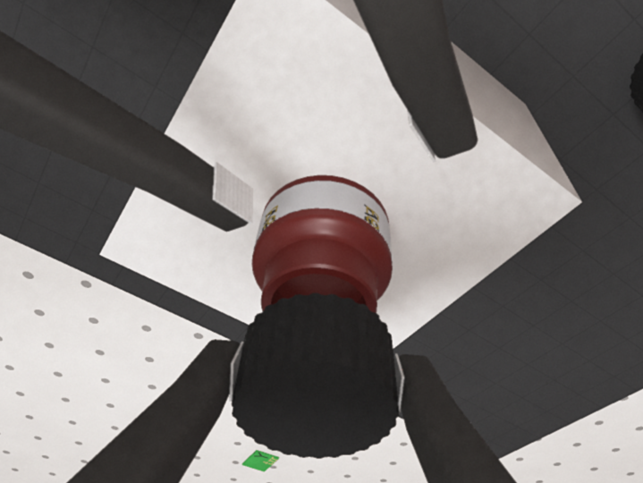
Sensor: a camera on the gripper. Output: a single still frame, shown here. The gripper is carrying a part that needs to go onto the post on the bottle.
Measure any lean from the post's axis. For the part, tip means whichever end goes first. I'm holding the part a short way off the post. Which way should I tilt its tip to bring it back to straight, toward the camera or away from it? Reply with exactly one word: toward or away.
toward
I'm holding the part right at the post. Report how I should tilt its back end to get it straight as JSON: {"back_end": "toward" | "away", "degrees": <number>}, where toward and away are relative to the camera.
{"back_end": "away", "degrees": 2}
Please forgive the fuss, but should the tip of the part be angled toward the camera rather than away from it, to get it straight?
Yes
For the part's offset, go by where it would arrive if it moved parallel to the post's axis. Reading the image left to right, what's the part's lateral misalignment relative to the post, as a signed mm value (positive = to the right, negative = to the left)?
+1.0 mm
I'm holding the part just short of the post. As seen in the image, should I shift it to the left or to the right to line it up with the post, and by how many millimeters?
To the left, 1.0 mm
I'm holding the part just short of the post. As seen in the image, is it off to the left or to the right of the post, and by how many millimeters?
To the right, 1.0 mm
